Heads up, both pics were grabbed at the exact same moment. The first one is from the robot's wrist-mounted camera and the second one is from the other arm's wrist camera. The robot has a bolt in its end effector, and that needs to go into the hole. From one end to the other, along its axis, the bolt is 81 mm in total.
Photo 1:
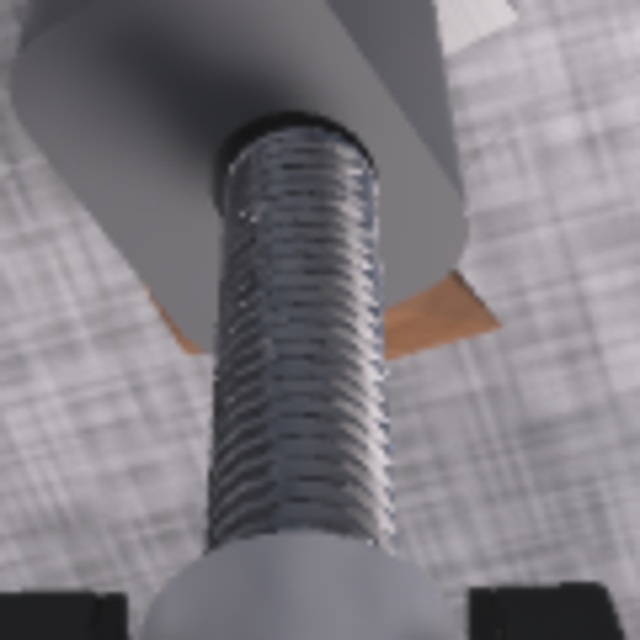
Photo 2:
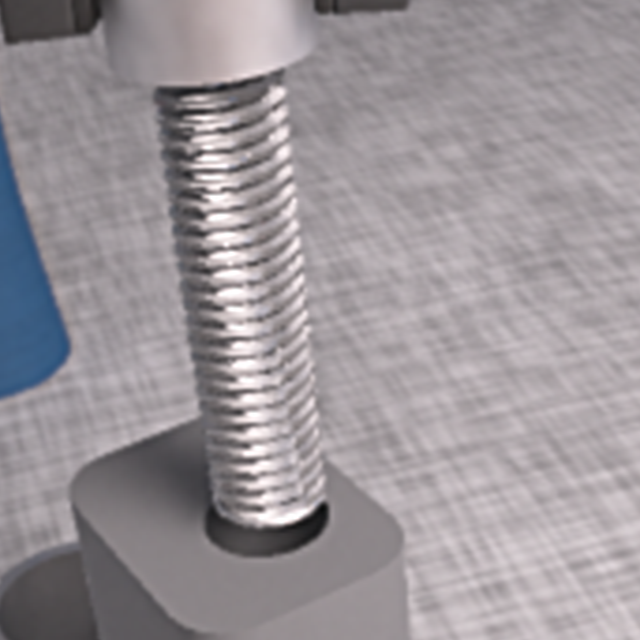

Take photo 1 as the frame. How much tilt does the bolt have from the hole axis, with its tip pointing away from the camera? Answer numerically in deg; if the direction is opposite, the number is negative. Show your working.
Tip at [300, 188]
50 mm back along its center line: [300, 523]
If it were straight, that would be at [309, 524]
The difference has a component of 1.0 px towards the camera
At about 9.49 px/mm, that's 1.0 / 9.49 = 0.1 mm
Its tail end leans asin(0.1 / 50) = 0° that way
Answer: 0
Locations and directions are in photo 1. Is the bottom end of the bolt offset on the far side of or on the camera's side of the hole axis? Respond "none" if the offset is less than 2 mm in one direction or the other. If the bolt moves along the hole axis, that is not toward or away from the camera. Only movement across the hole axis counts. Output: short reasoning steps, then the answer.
Photo 1: tip at [300, 188], hole at [292, 182]
Photo 2: tip at [270, 495], hole at [266, 518]
Let g be the gap along the axis, d the offset away from photo 1's camera, and s the offset to the right in photo 1
s ≈ 0.8 mm
In photo 1 it looks 0.6 mm out along the axis: 0.55 g + 0.84 d = 0.6
In photo 2 it looks 3.1 mm out along the axis: 0.81 g - 0.59 d - 0.05 s = 3.1
Solving: g = 3.0 mm, d = -1.2 mm
Answer: none
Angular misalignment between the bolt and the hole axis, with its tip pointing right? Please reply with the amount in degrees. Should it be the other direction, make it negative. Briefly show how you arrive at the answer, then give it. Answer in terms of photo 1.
Tip at [300, 188]
50 mm back along its center line: [300, 523]
If it were straight, that would be at [309, 524]
The difference has a component of 9.5 px left
At about 12.18 px/mm, that's 9.5 / 12.18 = 0.8 mm
Its tail end leans asin(0.8 / 50) = 1° that way, so its tip points right
Answer: 1
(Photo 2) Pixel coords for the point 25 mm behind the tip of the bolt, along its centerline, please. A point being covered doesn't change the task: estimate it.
[248, 337]
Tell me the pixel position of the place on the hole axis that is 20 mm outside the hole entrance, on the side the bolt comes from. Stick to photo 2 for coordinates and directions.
[251, 395]
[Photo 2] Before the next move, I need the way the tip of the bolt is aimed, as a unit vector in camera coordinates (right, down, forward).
[0.01, 0.74, 0.67]
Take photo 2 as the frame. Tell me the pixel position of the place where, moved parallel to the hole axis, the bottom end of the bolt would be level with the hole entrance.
[272, 513]
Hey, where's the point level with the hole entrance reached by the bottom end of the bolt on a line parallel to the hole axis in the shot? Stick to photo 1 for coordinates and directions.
[299, 173]
